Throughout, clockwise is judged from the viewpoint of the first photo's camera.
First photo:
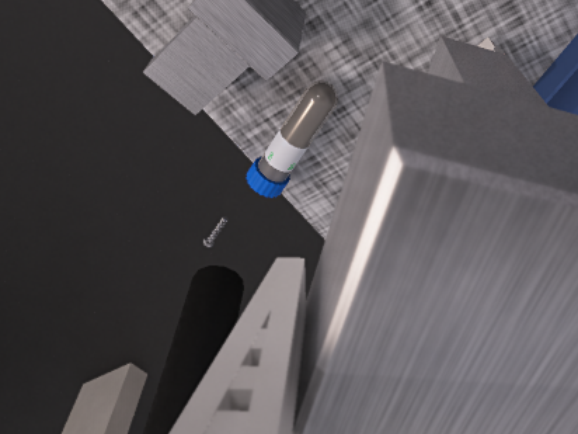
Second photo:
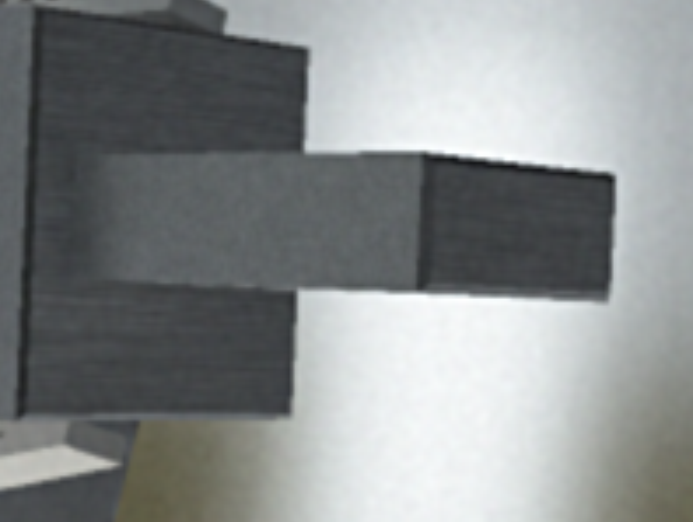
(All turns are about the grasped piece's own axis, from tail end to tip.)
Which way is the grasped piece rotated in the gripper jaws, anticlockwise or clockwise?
clockwise
